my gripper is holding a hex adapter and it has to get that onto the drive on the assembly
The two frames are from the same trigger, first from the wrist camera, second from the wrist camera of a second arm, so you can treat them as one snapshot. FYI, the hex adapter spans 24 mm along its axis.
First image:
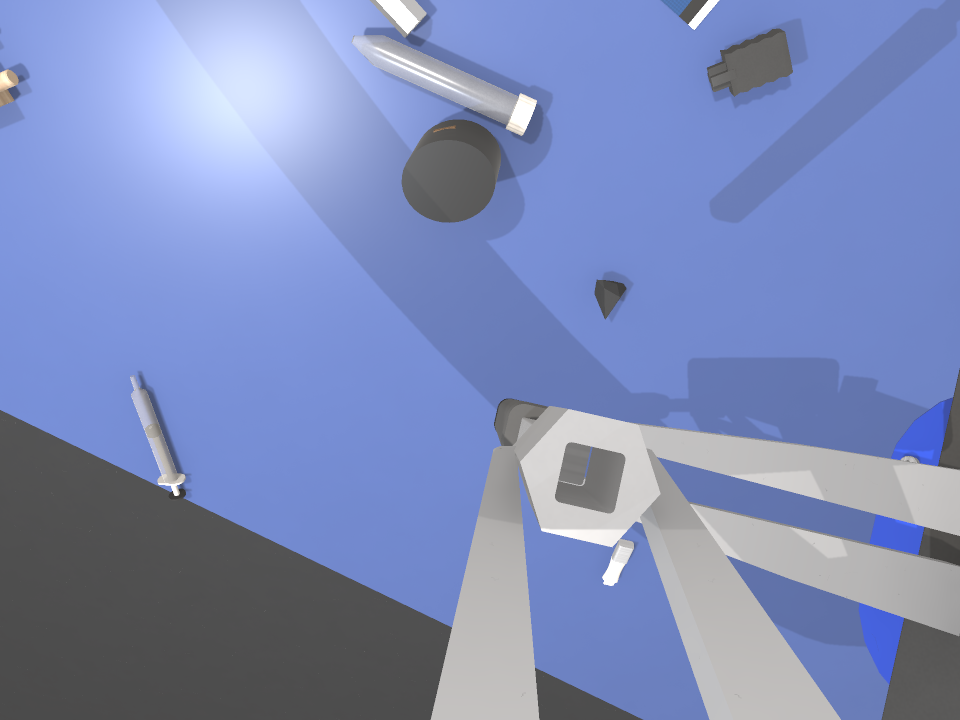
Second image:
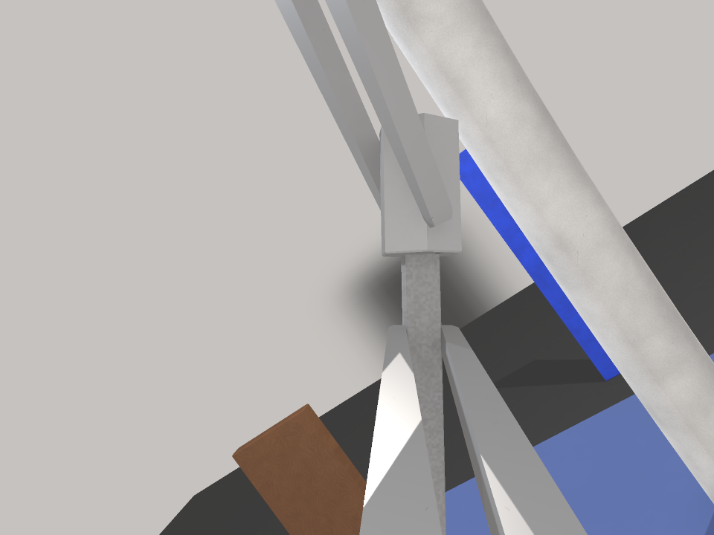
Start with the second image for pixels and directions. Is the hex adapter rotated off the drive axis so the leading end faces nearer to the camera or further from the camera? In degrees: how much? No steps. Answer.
0 degrees
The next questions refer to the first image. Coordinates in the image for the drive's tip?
(565, 459)
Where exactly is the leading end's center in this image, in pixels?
(565, 458)
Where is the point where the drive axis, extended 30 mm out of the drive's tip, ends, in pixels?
(598, 485)
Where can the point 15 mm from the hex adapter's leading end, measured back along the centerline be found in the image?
(579, 469)
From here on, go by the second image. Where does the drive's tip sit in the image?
(419, 255)
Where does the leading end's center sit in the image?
(420, 254)
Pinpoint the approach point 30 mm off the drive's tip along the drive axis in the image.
(416, 96)
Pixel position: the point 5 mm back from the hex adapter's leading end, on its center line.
(419, 228)
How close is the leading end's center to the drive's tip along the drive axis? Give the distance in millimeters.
0.2 mm
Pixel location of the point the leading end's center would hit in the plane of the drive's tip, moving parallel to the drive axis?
(420, 255)
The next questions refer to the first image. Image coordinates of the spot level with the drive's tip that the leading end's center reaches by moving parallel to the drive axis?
(565, 458)
